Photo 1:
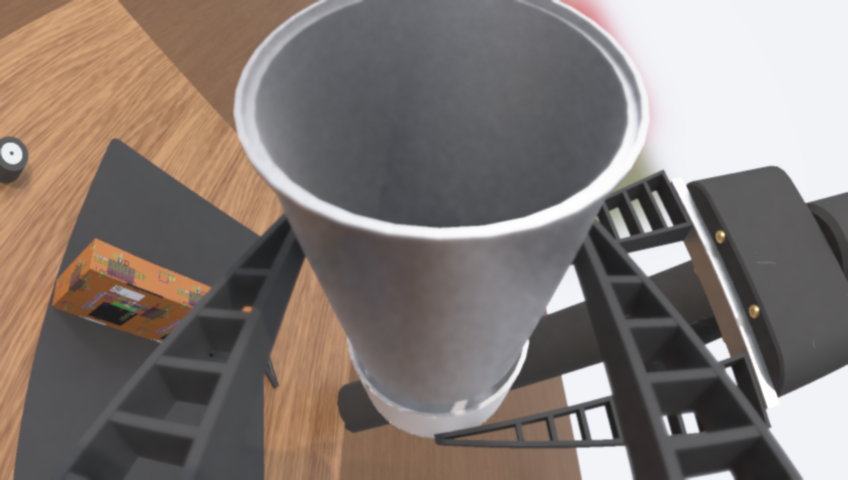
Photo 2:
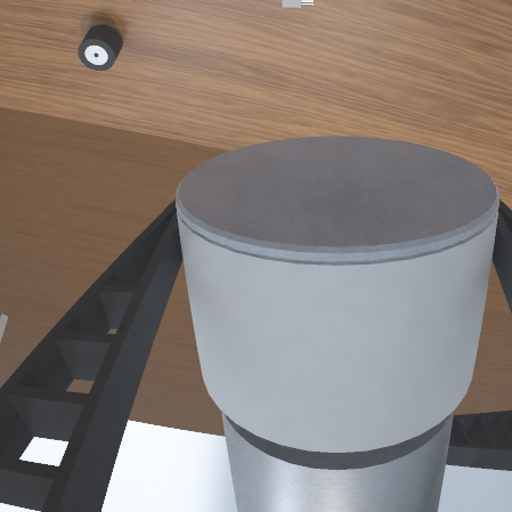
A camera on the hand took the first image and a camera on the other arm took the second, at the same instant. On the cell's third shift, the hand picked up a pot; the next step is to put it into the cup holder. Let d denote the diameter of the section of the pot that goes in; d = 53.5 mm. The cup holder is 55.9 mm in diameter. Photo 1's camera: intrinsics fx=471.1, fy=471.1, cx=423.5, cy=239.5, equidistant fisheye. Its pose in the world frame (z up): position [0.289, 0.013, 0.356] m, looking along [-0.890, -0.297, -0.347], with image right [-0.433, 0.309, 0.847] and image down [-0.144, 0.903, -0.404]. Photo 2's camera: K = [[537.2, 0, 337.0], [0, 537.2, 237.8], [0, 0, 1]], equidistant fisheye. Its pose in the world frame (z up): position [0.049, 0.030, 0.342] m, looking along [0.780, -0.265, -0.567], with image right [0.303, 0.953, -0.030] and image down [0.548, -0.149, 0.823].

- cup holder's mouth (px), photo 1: (437, 327)
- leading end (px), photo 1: (437, 318)
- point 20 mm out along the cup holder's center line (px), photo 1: (438, 300)
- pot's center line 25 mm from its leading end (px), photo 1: (438, 279)
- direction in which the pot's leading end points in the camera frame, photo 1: [0.02, 0.55, 0.84]
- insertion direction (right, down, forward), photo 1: [0.02, 0.55, 0.84]
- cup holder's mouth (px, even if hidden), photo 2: (337, 352)
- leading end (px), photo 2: (337, 378)
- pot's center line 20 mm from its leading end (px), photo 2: (337, 439)
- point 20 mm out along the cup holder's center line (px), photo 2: (337, 417)
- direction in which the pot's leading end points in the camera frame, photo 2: [0.00, -0.90, -0.43]
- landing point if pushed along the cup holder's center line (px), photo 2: (337, 352)
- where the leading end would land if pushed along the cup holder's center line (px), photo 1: (437, 328)

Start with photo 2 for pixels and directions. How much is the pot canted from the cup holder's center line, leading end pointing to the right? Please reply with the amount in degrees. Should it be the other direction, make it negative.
0.0
